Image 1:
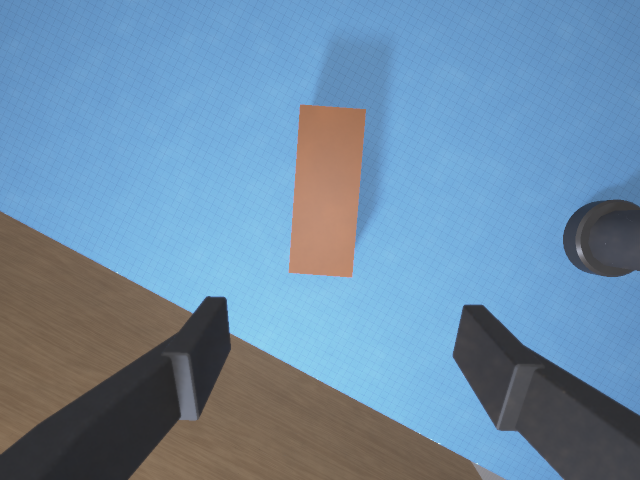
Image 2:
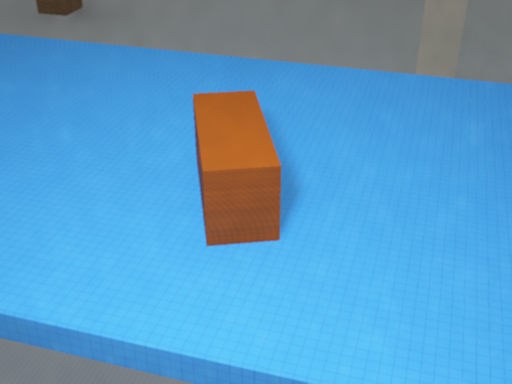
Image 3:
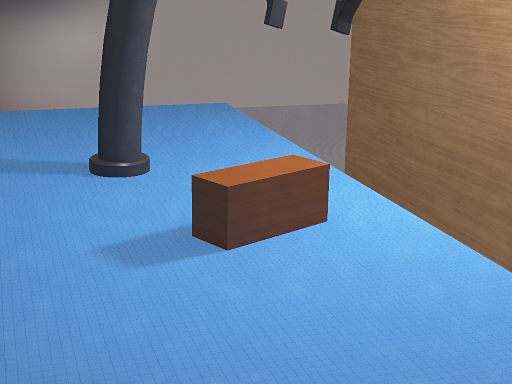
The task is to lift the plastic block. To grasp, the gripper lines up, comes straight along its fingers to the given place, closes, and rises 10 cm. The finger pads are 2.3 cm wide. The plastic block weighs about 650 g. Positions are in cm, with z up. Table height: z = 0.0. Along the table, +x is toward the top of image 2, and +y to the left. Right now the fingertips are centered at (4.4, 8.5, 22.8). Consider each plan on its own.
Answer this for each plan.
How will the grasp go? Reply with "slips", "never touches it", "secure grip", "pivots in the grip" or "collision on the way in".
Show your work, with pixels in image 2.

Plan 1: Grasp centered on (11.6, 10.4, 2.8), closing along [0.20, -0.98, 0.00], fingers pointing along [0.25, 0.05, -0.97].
Open fingertips: (181, 173) and (282, 163)
Their height above the table: 2.8 cm
Way in: clear.
The fingers overlap it by 4.9 cm from their tips.
Width at the pads: 6.4 cm
Once gripped, the pads press on it head-on.
Weight: about 650 g
Center of mass: (232, 161)
The pads can hold that.
Answer: secure grip

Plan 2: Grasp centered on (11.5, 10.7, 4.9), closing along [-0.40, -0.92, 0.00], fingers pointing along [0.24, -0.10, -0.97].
Open fingertips: (183, 139) and (277, 158)
Their height above the table: 4.9 cm
Way in: a finger hits the plastic block at (273, 144).
Answer: collision on the way in

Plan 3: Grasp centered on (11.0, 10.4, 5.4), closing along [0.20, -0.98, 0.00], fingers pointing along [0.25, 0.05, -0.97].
Open fingertips: (180, 150) and (283, 141)
Their height above the table: 5.4 cm
Way in: clear.
The fingers overlap it by 2.2 cm from their tips.
Width at the pads: 6.4 cm
Once gripped, the pads press on it about 5° from head-on.
Weight: about 650 g
Center of mass: (232, 161)
The pads can hold that.
Answer: secure grip

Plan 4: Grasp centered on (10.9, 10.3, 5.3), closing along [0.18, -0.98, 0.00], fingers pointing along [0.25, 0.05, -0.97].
Open fingertips: (180, 151) and (284, 142)
Their height above the table: 5.3 cm
Way in: clear.
The fingers overlap it by 2.3 cm from their tips.
Width at the pads: 6.3 cm
Once gripped, the pads press on it head-on.
Weight: about 650 g
Center of mass: (232, 161)
The pads can hold that.
Answer: secure grip

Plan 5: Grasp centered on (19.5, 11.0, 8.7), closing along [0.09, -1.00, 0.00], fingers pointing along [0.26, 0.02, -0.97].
Open fingertips: (180, 79) and (276, 76)
Their height above the table: 8.7 cm
Way in: clear.
Between the pads: nothing. They close 1.2 cm short of it.
Answer: never touches it

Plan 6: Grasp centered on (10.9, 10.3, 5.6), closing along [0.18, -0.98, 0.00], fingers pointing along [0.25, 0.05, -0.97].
Open fingertips: (179, 149) and (284, 140)
Their height above the table: 5.6 cm
Way in: clear.
The fingers overlap it by 2.0 cm from their tips.
Width at the pads: 6.3 cm
Once gripped, the pads press on it head-on.
Weight: about 650 g
Center of mass: (232, 161)
The pads can hold that.
Answer: secure grip
